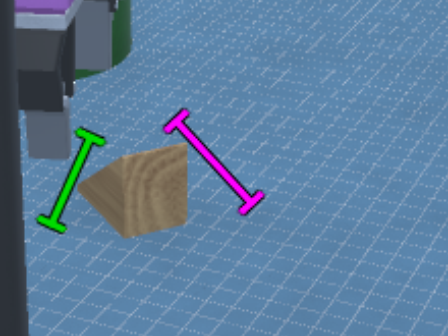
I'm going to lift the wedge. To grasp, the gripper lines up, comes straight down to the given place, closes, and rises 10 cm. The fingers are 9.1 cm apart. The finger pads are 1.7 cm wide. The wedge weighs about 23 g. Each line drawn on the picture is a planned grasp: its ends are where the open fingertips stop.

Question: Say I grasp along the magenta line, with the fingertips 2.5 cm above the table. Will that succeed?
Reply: No.
